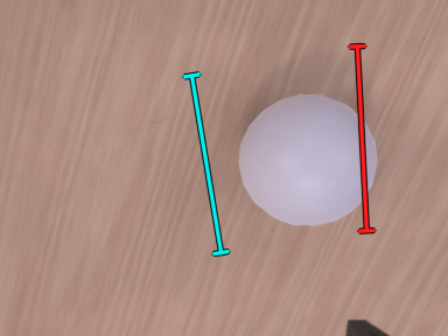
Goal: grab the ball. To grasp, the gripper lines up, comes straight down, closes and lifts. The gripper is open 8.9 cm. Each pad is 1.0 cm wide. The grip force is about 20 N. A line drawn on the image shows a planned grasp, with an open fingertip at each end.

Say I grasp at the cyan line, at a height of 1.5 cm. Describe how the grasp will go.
The fingers miss it, and close on air.
